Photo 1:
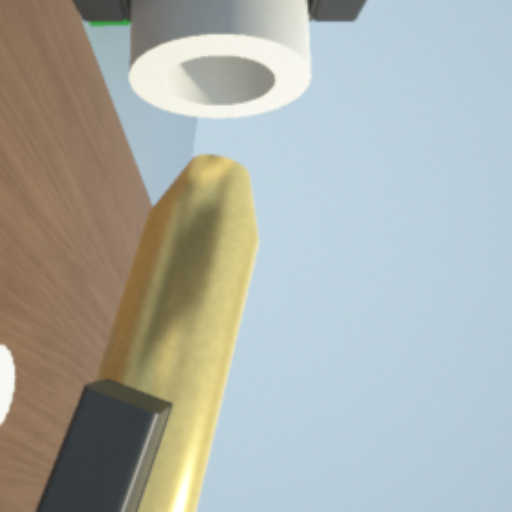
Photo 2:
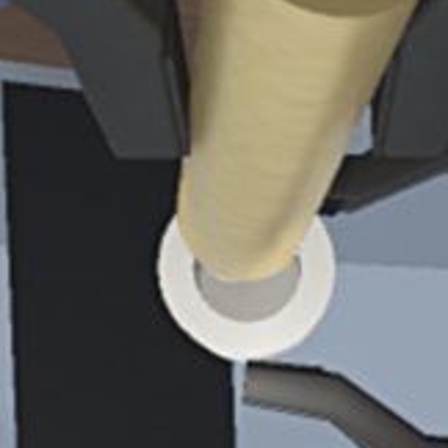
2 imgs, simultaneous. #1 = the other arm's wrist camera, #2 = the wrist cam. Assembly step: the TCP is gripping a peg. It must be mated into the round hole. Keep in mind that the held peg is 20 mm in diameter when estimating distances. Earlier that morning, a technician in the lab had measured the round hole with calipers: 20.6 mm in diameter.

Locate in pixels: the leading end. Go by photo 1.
(220, 170)
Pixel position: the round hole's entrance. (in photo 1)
(220, 82)
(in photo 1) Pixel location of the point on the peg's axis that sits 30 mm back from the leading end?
(175, 331)
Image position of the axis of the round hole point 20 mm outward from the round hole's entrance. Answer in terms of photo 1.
(220, 187)
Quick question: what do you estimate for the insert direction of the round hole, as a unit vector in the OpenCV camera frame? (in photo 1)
[-0.01, -0.98, 0.20]
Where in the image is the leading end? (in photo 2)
(232, 251)
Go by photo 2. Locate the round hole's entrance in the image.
(247, 268)
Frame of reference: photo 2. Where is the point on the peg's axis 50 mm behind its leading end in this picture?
(286, 64)
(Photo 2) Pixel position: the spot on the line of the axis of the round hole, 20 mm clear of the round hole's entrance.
(241, 248)
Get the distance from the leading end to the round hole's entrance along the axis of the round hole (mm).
16.2 mm
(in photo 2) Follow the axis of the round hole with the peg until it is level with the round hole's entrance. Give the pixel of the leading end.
(237, 266)
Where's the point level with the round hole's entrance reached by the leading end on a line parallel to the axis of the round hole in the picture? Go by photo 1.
(219, 87)
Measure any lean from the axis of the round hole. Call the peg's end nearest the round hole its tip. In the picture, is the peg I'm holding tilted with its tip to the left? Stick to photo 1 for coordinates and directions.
No
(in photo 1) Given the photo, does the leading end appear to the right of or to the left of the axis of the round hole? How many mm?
Left, 0.1 mm
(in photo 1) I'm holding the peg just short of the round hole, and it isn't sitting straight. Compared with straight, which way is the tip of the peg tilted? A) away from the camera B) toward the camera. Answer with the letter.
A
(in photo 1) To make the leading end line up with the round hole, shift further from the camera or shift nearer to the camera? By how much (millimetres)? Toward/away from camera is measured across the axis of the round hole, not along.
Nearer, 1.8 mm
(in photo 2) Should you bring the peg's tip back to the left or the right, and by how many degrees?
The right, 10°
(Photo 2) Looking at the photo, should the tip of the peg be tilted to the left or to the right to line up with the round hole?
To the right.
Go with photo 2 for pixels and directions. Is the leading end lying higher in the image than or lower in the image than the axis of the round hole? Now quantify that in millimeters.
Higher, 0.3 mm
